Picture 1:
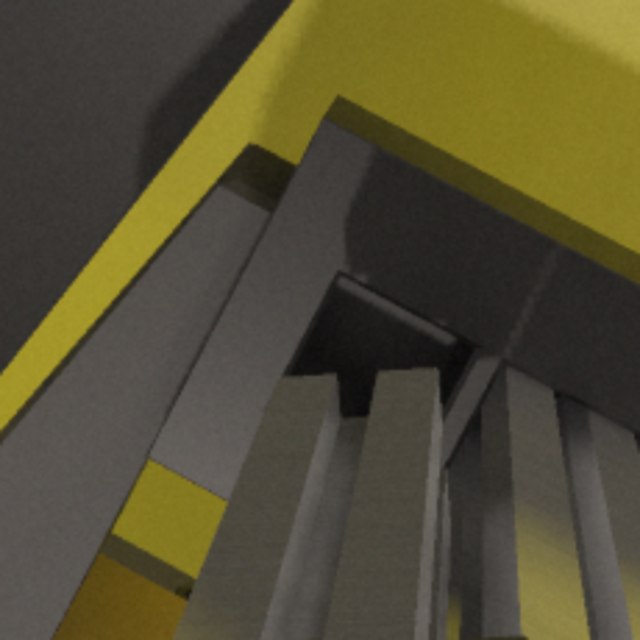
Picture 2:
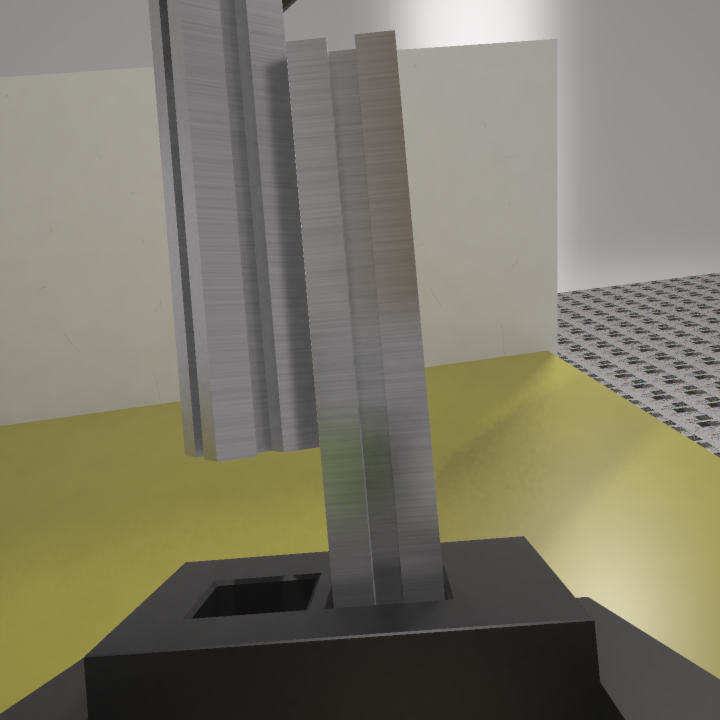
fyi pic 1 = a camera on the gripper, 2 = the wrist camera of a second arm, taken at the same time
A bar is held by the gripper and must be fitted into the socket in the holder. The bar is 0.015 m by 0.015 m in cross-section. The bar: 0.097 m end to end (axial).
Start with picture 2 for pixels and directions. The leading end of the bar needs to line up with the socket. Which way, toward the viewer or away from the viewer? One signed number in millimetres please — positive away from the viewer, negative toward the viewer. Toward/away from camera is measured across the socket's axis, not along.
1.3
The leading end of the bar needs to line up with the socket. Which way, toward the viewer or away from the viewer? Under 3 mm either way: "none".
none
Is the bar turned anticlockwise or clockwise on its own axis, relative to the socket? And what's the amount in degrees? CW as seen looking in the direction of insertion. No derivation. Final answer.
anticlockwise, 32°
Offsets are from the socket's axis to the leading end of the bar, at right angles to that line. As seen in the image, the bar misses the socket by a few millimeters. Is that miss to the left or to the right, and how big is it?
To the right, 0.7 mm
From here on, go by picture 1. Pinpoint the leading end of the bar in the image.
(364, 452)
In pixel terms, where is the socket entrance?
(372, 379)
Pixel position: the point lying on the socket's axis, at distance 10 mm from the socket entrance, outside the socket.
(367, 405)
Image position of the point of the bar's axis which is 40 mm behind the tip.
(331, 614)
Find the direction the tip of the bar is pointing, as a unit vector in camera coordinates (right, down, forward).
[0.09, -0.02, 1.00]
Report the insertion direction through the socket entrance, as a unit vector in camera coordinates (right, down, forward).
[0.09, -0.02, 1.00]
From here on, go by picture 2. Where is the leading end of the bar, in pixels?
(250, 451)
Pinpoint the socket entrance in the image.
(257, 594)
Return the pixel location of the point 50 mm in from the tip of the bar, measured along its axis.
(222, 110)
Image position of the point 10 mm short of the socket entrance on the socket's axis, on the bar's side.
(251, 525)
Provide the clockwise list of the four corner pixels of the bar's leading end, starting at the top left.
(184, 455), (277, 442), (319, 447), (217, 461)
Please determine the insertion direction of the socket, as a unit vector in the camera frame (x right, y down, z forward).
[0.09, 1.00, -0.02]
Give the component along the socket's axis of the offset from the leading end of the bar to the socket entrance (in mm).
20.9 mm
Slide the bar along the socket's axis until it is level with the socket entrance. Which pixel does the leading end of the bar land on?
(262, 596)
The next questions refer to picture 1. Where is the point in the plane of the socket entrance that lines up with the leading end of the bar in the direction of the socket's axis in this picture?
(376, 393)
